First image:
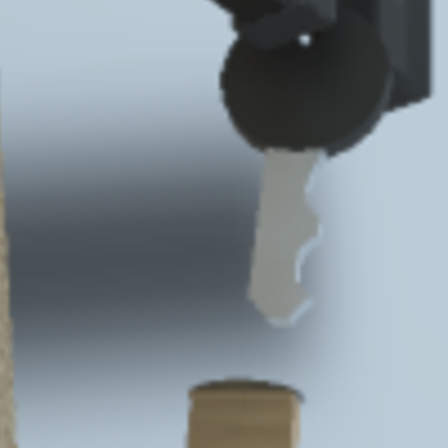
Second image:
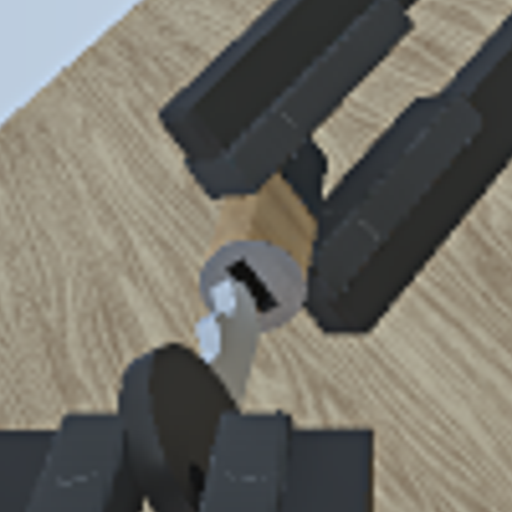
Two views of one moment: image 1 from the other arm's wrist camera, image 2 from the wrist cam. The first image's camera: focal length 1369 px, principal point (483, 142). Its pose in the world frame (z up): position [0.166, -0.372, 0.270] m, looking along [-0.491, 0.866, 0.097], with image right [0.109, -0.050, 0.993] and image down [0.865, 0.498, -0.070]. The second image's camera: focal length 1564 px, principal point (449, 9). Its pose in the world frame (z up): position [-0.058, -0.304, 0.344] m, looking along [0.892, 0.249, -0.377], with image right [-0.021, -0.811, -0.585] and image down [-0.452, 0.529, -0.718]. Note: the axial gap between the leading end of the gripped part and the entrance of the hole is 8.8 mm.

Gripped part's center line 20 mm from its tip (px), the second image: (214, 380)
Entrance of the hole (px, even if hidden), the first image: (247, 397)
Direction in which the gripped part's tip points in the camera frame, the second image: [0.01, -0.31, 0.95]
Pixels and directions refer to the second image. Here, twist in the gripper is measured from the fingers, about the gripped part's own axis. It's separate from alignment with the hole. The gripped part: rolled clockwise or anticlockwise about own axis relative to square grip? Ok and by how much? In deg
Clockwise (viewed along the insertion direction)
28 degrees anticlockwise
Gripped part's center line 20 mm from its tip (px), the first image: (296, 173)
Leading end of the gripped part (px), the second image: (238, 295)
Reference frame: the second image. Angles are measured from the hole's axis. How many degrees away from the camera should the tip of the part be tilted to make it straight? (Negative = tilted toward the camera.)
-3°
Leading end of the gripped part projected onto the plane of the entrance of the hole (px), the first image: (275, 393)
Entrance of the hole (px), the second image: (252, 286)
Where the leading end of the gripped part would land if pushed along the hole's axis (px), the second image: (248, 259)
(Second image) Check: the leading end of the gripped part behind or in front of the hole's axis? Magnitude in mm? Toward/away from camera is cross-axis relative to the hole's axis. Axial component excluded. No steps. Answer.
3.8 mm in front
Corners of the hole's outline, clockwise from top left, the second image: (225, 268), (243, 257), (280, 304), (261, 315)
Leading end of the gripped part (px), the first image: (280, 322)
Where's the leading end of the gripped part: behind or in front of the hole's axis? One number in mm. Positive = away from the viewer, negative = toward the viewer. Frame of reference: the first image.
-2.4
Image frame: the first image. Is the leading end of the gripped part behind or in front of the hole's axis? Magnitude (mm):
2.4 mm in front
